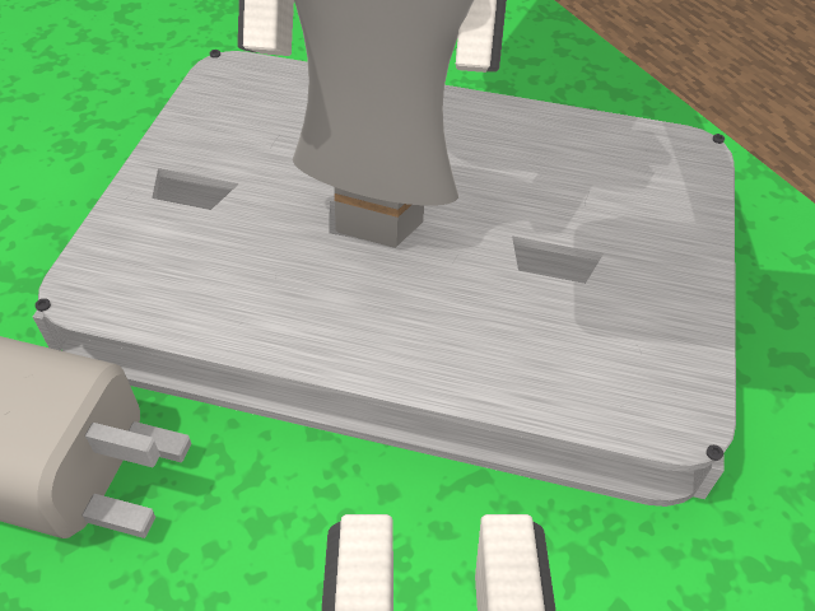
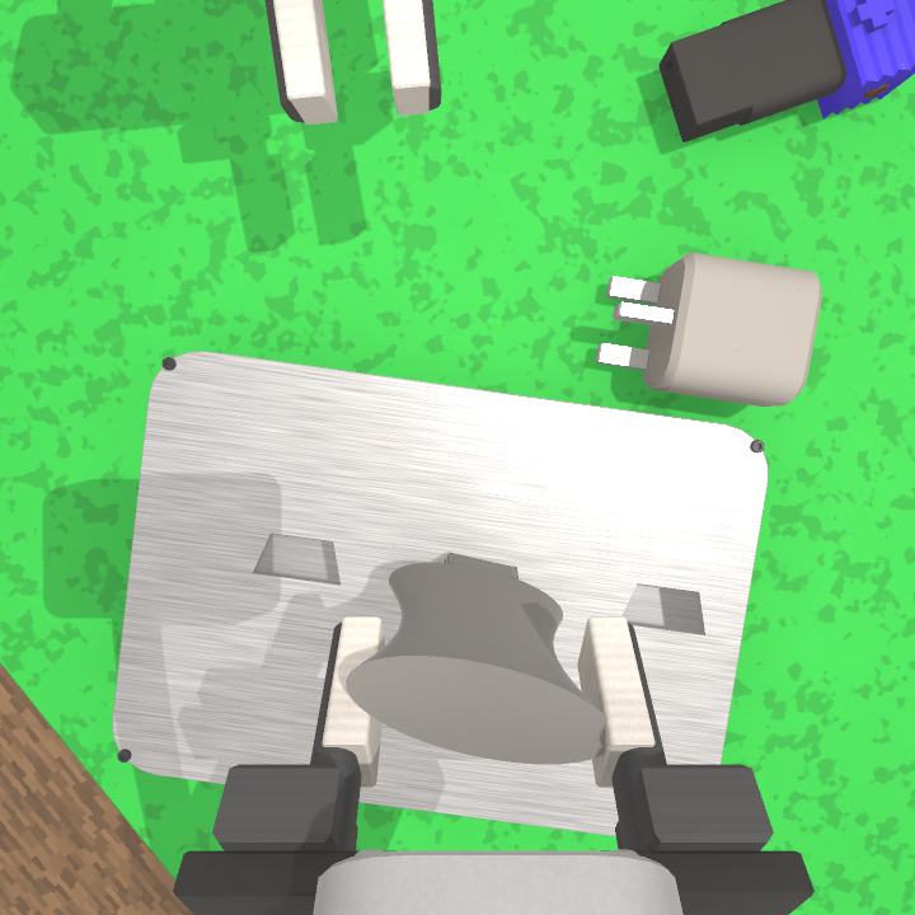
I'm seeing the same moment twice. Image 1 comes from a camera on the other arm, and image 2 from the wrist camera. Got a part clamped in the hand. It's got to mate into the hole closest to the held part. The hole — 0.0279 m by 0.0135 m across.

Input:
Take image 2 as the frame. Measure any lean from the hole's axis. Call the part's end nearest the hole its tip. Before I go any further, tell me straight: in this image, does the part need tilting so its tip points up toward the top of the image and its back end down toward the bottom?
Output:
No
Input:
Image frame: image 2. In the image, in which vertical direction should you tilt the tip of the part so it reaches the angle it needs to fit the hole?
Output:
Down
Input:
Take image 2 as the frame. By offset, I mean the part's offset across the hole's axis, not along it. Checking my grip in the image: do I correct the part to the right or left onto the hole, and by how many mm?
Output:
Right, 2.4 mm
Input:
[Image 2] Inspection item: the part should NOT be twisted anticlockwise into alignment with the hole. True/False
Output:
False
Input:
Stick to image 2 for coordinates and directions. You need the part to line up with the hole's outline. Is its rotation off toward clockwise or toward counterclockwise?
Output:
It's off toward clockwise.
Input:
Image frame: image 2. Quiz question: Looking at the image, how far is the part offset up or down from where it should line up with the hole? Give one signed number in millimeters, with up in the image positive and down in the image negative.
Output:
+2.0 mm
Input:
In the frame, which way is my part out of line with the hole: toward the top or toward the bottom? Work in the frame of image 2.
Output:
top
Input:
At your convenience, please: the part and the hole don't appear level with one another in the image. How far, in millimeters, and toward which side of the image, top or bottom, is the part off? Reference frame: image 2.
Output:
Toward the top, 2.0 mm
